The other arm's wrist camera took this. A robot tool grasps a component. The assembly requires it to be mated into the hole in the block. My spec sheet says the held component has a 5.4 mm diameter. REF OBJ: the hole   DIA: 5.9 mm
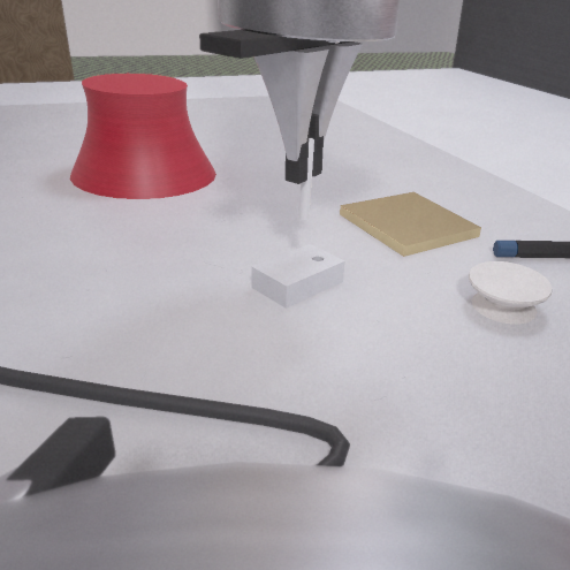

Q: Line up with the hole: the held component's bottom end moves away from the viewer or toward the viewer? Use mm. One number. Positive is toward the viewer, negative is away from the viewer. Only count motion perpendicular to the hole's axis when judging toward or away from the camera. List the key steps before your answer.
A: Tip at [303, 217], hole at [317, 258]
Gap along the axis ≈ 20.0 mm
Pushed straight in, it lands at [302, 253]
Its miss has a component of 4.1 px away from the viewer
Scale that way ≈ 0.88 px/mm
Offset = 4.1 / 0.88 = 4.7 mm
So: +4.7
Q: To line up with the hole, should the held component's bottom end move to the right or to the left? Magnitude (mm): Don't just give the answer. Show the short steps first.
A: Tip at [303, 217], hole at [317, 258]
Gap along the axis ≈ 20.0 mm
Pushed straight in, it lands at [302, 253]
Its miss has a component of 15.6 px to the left
Scale that way ≈ 1.95 px/mm
Offset = 15.6 / 1.95 = 8.0 mm
So: right, 8.0 mm
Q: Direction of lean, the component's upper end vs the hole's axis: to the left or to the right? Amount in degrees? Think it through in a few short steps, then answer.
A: Tip at [303, 217]
10 mm back along its center line: [304, 199]
If it were straight, that would be at [304, 199]
The difference has a component of 0.5 px to the right
At about 2.04 px/mm, that's 0.5 / 2.04 = 0.2 mm
Its upper end leans asin(0.2 / 10) = 1° that way, so its tip points to the left
So: right, 1°
